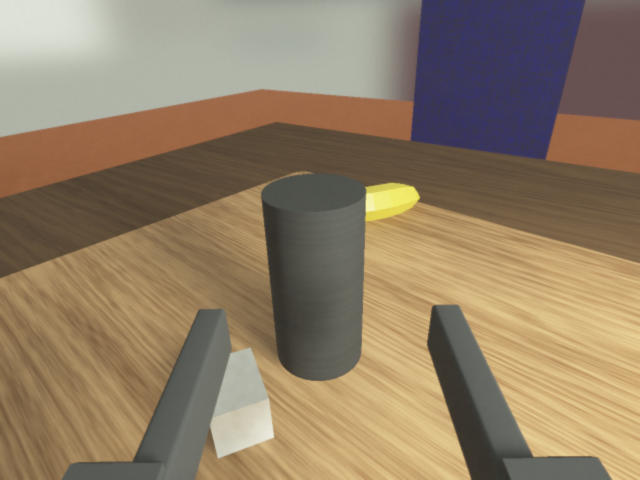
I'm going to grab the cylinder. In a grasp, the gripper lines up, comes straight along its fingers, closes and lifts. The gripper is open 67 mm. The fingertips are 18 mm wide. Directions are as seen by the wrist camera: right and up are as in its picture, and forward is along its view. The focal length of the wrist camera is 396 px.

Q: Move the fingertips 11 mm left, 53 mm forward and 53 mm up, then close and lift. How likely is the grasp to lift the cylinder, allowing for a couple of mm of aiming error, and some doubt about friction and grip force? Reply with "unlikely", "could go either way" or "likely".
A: likely

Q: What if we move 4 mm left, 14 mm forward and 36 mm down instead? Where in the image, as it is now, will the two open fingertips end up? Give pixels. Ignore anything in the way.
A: [228, 416] and [408, 413]

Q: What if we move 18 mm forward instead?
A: [239, 318] and [415, 315]
